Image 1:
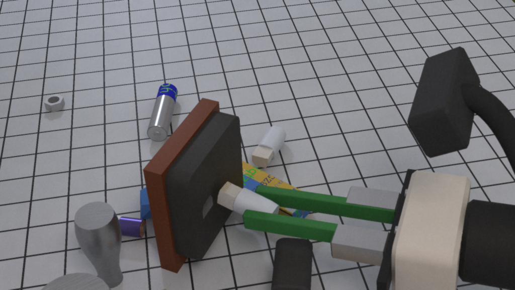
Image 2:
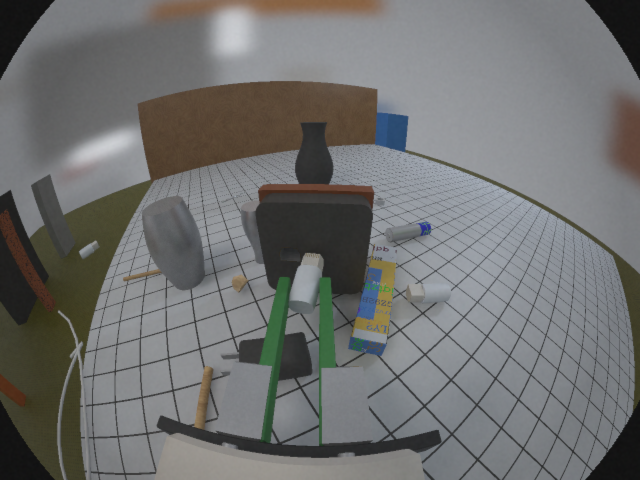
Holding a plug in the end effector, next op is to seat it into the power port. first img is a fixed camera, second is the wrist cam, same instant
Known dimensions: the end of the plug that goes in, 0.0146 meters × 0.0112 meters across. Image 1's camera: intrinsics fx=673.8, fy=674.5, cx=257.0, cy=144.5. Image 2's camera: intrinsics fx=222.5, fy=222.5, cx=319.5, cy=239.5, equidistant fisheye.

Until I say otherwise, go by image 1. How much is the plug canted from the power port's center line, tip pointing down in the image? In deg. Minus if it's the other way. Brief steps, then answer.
Tip at (222, 191)
30 mm back along its center line: (259, 209)
If it were straight, that would be at (262, 202)
The difference has a component of 7.3 px down in the image
At about 1.46 px/mm, that's 7.3 / 1.46 = 5.0 mm
Its rear end leans asin(5.0 / 30) = 10° that way, so its tip points up in the image
Final answer: -10
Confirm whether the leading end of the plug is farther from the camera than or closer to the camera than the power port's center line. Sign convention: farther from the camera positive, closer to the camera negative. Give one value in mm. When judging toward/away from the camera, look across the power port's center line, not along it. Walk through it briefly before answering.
Image 1: tip at (222, 191), power port at (207, 205)
Image 2: tip at (313, 258), power port at (289, 254)
Let g be the gap along the axis, d the offset away from image 1's camera, and s the offset downward in image 1
s ≈ -12.8 mm
In image 1 it looks 7.3 mm out along the axis: 0.93 g + 0.37 d + 0.01 s = 7.3
In image 2 it looks 16.9 mm across the axis (right is positive): 0.86 d - 0.51 s = 16.9
Solving: g = 3.2 mm, d = 12.1 mm
Final answer: 12.1
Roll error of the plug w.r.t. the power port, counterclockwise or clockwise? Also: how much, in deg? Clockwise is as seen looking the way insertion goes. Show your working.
Across its tip, its midline runs from (217, 197) to (228, 184)
Matched to the power port, that would run from (217, 197) to (228, 184)
So it's rolled about 0°
Final answer: 0 deg
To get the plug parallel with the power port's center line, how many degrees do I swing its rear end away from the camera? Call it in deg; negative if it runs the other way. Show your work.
If it were straight, the plug would be seen about 69° from end-on
It's seen about 72° from end-on
Its rear end leans 72 - 69 = 3° farther from the camera, so its tip points closer to the camera
Final answer: -3
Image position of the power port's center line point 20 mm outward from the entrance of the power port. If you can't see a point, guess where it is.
(233, 213)
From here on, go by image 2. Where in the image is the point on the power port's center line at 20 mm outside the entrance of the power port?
(284, 272)
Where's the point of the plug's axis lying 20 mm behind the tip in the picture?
(307, 280)
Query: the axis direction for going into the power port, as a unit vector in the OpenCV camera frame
[0.07, -0.54, 0.84]
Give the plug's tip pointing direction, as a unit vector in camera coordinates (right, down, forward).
[0.16, -0.65, 0.74]
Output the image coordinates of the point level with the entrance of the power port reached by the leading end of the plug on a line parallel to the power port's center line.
(313, 256)
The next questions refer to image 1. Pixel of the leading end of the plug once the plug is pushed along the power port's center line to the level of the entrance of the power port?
(218, 189)
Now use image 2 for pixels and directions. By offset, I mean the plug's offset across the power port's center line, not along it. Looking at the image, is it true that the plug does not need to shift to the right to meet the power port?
Yes
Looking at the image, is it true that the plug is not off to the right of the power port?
No
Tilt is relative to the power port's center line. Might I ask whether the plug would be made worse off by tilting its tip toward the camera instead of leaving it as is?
Yes
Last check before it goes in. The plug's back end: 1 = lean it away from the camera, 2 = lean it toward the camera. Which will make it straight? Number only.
2
